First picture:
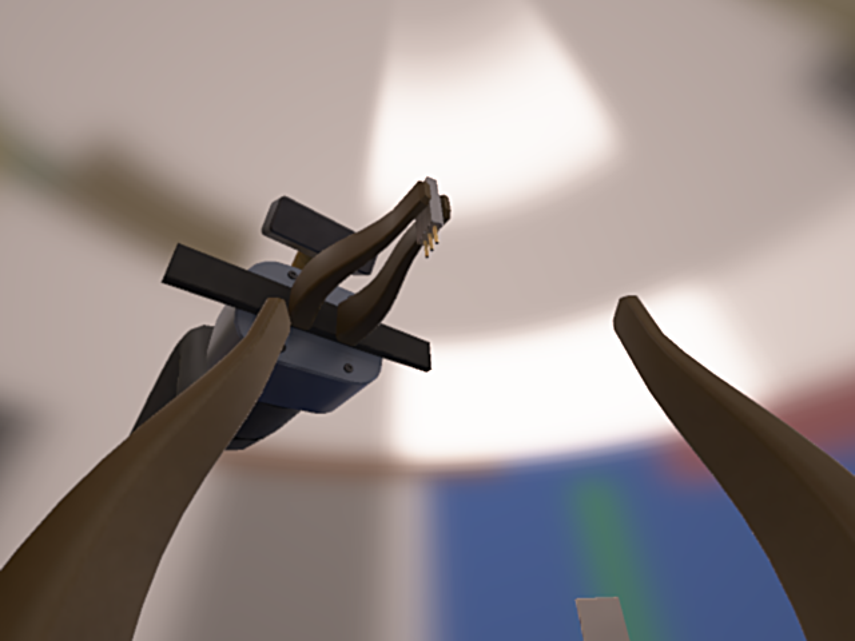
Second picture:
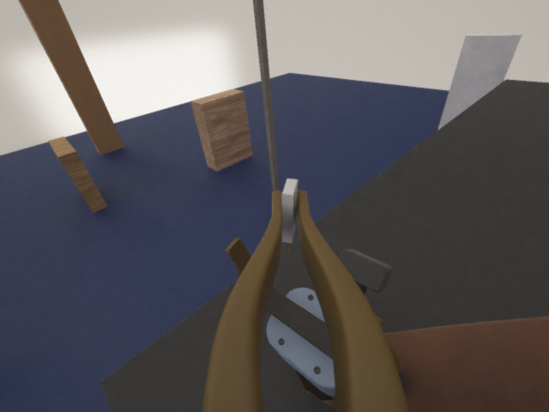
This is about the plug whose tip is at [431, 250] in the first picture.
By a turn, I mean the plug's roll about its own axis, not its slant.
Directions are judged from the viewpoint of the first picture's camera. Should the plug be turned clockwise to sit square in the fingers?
yes

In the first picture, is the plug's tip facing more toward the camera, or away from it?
toward

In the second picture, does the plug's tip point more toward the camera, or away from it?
away

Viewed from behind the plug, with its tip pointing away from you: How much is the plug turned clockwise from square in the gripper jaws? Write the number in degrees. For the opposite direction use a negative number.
12
